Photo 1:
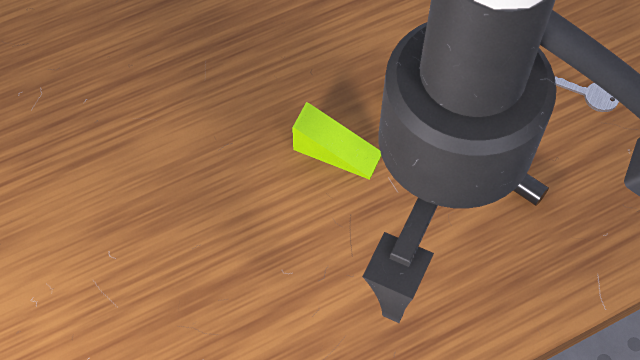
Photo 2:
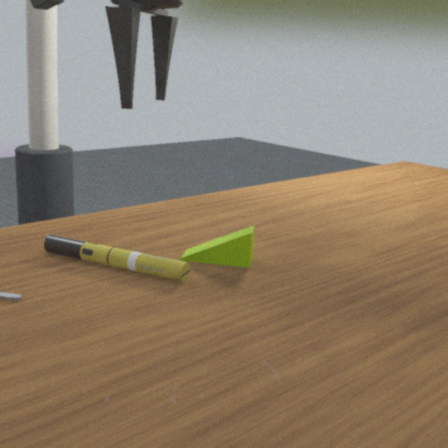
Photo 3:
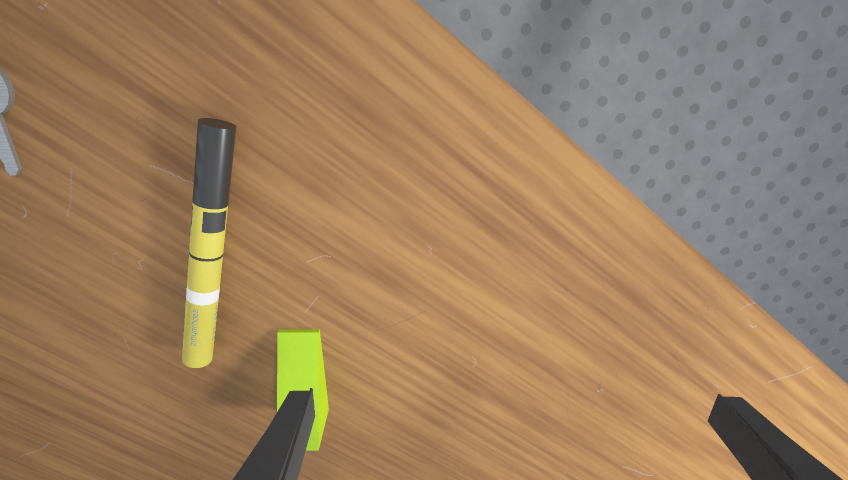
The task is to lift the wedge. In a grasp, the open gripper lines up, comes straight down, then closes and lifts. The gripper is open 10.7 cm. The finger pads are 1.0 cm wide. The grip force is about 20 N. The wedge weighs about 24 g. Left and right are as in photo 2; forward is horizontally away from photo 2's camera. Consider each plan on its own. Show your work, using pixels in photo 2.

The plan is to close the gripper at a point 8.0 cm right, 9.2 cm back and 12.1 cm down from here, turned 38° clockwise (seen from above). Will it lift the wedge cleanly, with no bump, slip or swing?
Open fingertips: (170, 257) and (256, 237)
Their height above the table: 0.6 cm
Way in: clear.
The fingers overlap it by 1.0 cm from their tips.
They meet a corner or a slope.
That's too steep for friction to hold.
Answer: No.

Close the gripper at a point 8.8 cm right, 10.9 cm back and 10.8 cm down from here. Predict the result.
Open fingertips: (213, 259) and (235, 224)
Their height above the table: 1.9 cm
Way in: clear.
The fingers overlap it by 0.4 cm from their tips.
Width at the pads: 2.3 cm
Once gripped, the pads press on it head-on.
Weight: about 24 g
Center of mass: (227, 249), 0.2 cm horizontally from the middle of where it's gripped
The pads can hold that.
Answer: It's held firmly, and lifts cleanly.

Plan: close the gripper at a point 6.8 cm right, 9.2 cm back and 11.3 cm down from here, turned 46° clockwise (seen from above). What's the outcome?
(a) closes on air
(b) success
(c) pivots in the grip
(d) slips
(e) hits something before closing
Open fingertips: (153, 246) and (250, 231)
Their height above the table: 1.4 cm
Way in: clear.
Between the pads: nothing. They close 0.3 cm short of it.
Answer: a

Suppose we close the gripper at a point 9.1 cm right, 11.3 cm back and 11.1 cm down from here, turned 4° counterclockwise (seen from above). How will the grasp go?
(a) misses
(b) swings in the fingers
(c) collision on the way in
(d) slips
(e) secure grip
Open fingertips: (221, 263) and (235, 227)
Their height above the table: 1.6 cm
Way in: clear.
The fingers overlap it by 0.9 cm from their tips.
Width at the pads: 2.3 cm
Once gripped, the pads press on it head-on.
Weight: about 24 g
Center of mass: (227, 249), 0.2 cm horizontally from the middle of where it's gripped
The pads can hold that.
Answer: e

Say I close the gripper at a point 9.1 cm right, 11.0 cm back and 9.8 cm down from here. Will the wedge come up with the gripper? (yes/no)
Open fingertips: (217, 247) and (238, 214)
Their height above the table: 2.9 cm
Way in: clear.
Between the pads: nothing. They close 0.5 cm short of it.
Answer: no

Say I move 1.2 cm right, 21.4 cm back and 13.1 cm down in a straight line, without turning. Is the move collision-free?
Path of the gripper's tip: (145, 104) to (124, 306)
Height above the table: 12.7 cm to -0.4 cm
After 22.9 cm, a finger hits the marker at (142, 259).
Answer: No.

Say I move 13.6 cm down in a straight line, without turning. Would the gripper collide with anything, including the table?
Path of the gripper's tip: (145, 104) to (143, 230)
Height above the table: 12.7 cm to -0.9 cm
After 12.8 cm, a finger hits the table at (154, 210).
Answer: Yes
